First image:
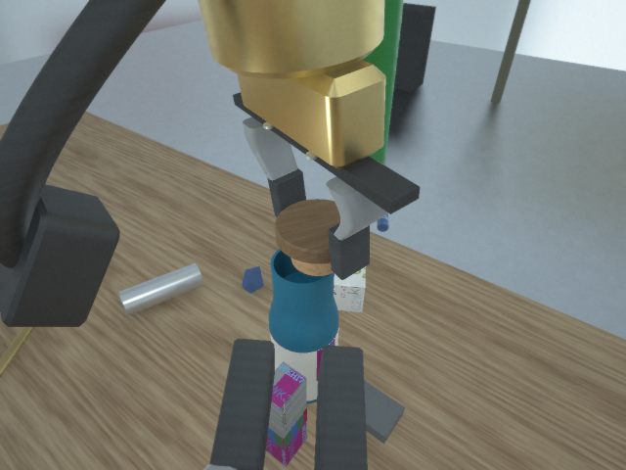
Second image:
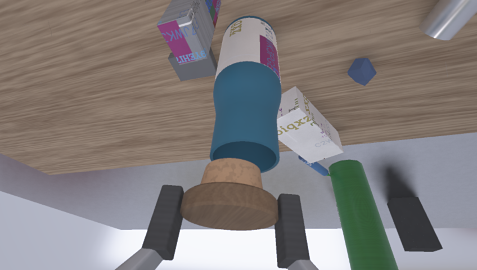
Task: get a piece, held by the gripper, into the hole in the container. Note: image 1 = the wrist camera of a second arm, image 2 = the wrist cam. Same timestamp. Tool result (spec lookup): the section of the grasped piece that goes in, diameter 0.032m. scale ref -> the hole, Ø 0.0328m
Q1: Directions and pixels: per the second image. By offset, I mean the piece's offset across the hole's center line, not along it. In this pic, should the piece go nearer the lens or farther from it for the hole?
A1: Nearer
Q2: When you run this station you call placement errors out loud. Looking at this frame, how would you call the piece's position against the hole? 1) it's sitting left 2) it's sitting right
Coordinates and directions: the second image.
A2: 1
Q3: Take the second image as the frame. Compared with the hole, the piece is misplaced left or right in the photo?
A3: Left
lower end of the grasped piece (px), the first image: (317, 257)
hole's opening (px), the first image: (302, 262)
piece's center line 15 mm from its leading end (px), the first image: (318, 236)
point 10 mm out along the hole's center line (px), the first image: (302, 248)
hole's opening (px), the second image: (244, 159)
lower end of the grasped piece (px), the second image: (232, 172)
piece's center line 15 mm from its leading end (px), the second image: (230, 200)
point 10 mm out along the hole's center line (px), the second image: (243, 177)
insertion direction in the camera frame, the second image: [0.05, -0.80, 0.60]
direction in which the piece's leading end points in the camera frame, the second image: [0.06, -0.80, 0.60]
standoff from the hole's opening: 5 mm
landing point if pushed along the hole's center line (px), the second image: (233, 164)
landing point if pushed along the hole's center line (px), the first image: (317, 263)
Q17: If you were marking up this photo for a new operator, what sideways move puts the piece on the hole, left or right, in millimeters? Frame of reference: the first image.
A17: Left, 8 mm
